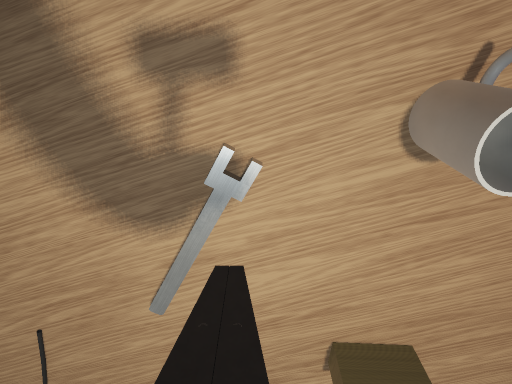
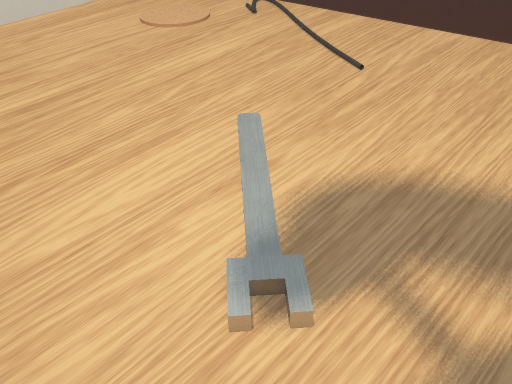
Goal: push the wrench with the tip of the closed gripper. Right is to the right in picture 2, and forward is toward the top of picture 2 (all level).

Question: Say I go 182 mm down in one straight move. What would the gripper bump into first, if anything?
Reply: Nothing
